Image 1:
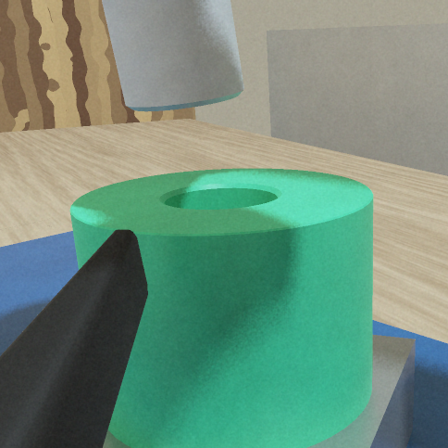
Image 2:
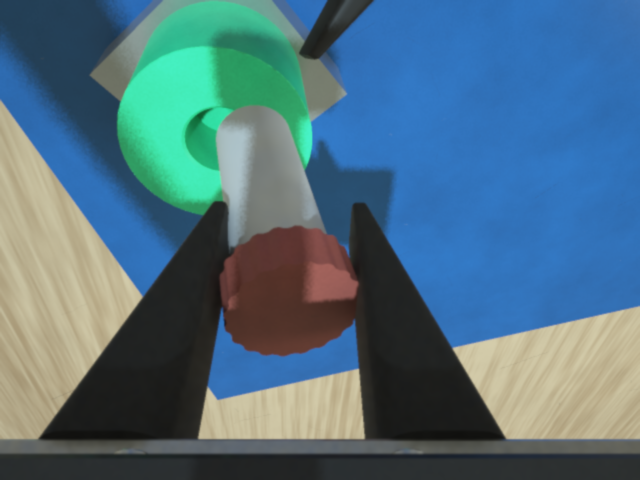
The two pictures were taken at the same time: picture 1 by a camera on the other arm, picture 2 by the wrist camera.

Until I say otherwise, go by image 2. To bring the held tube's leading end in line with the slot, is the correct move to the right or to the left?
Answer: left
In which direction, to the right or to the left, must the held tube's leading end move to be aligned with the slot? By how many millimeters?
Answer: left, 10.6 mm
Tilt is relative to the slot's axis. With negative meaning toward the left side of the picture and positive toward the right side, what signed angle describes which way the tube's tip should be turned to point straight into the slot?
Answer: +6.5°
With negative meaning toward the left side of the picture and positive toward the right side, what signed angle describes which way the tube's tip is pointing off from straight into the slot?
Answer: -6.5°
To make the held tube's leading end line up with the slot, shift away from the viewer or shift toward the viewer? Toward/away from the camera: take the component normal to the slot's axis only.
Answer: away
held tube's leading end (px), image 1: [186, 101]
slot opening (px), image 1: [221, 195]
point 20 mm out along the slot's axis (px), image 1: [215, 107]
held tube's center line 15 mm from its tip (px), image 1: [171, 20]
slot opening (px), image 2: [221, 142]
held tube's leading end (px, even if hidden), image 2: [253, 138]
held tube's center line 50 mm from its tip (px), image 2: [278, 243]
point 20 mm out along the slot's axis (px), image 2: [218, 172]
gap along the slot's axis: 23.0 mm
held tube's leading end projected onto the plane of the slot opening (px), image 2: [253, 105]
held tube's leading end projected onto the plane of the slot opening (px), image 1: [196, 214]
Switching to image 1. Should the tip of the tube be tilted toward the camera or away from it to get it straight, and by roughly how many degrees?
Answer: Toward the camera, 2.3°
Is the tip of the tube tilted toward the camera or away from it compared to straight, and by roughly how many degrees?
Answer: Away from the camera, 2.3°
